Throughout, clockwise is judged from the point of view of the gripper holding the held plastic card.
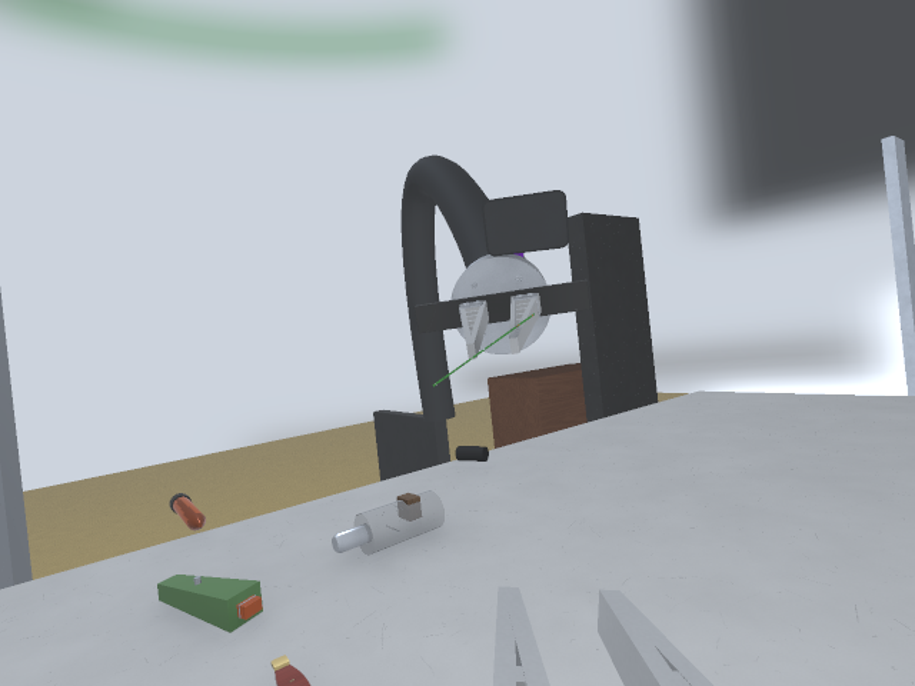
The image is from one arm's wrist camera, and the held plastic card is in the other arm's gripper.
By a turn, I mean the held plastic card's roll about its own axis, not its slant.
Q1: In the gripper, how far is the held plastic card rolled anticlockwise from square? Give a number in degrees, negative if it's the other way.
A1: -28
